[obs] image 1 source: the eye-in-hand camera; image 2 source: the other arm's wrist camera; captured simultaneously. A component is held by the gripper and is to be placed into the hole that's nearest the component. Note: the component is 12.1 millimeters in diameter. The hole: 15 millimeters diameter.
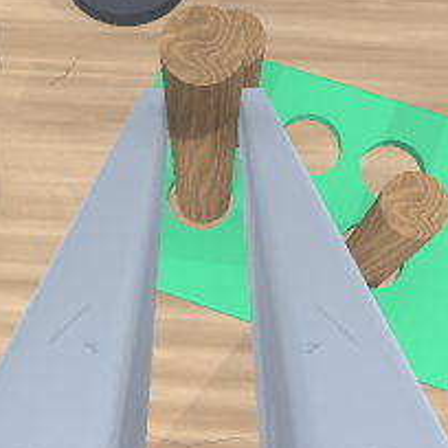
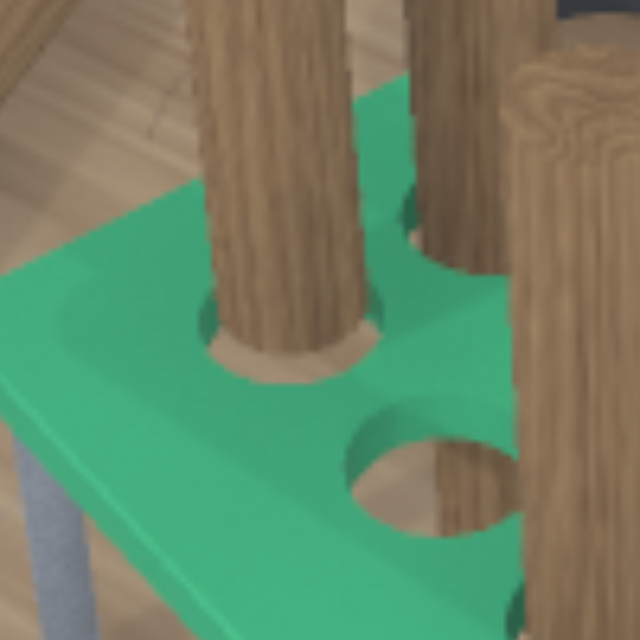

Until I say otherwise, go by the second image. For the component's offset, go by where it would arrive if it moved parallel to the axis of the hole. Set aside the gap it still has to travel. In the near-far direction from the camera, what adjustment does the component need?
Move it farther from the camera.

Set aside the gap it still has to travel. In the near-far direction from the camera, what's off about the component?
It's too near the camera.
